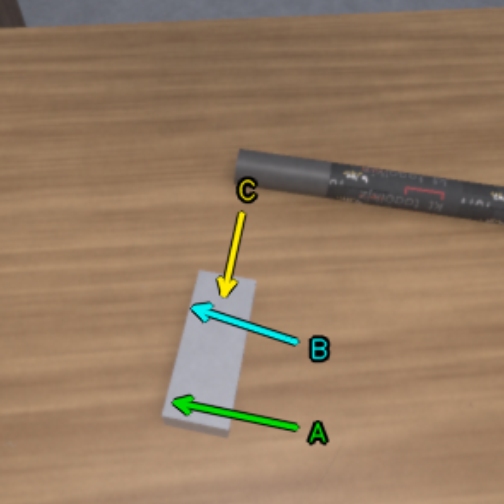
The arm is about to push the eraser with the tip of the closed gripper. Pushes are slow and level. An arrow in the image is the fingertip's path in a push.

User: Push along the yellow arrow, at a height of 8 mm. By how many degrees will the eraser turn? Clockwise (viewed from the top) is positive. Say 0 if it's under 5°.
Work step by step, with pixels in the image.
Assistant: The push goes from [241, 214] to [224, 293].
In the image, it goes mostly down.
The center of mass is at [212, 349].
The push's line passes through the center of mass.
Pushing down, through the center of mass, slides it with almost no turn.
Answer: 0
